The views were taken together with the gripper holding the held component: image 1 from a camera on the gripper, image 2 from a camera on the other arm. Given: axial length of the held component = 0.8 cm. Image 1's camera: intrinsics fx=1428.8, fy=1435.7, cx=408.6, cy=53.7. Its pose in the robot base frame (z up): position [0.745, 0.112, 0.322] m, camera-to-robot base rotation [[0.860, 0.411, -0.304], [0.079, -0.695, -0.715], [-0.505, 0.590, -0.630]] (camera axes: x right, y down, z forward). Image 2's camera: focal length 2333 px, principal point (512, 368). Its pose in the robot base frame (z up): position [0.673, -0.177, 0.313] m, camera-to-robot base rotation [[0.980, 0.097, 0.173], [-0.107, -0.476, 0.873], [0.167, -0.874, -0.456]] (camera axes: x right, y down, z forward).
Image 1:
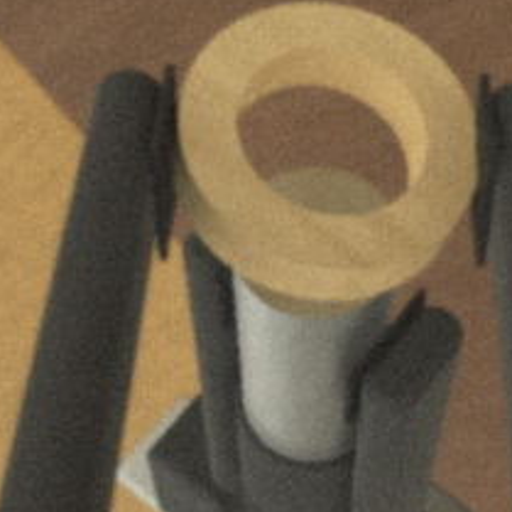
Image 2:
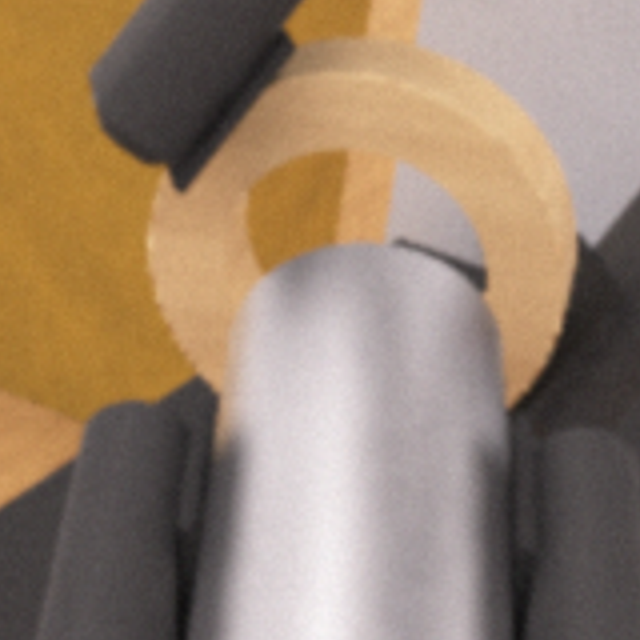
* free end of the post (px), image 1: (316, 240)
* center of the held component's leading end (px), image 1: (318, 164)
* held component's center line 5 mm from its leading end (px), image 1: (327, 141)
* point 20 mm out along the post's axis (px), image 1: (317, 152)
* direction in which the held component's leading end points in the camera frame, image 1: [-0.26, 0.55, 0.79]
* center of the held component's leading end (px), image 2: (354, 272)
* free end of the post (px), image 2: (366, 358)
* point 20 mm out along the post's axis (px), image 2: (374, 212)
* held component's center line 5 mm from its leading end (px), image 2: (366, 245)
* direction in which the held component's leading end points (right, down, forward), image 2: [-0.13, 0.48, -0.87]
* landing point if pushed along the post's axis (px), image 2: (348, 377)
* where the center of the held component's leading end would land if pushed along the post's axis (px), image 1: (317, 223)
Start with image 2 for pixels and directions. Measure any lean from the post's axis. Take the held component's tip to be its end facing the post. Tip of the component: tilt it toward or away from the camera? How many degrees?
Away, 6°
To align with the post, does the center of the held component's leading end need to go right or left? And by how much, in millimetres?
right, 1.3 mm
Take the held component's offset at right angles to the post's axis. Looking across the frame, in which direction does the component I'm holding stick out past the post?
To the left.
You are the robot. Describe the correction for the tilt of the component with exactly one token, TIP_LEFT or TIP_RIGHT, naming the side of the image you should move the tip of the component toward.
TIP_RIGHT
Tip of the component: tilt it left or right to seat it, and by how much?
Right by 9°
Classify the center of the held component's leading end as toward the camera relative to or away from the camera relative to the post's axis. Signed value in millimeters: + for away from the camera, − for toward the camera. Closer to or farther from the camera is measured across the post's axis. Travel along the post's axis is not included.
+1.8
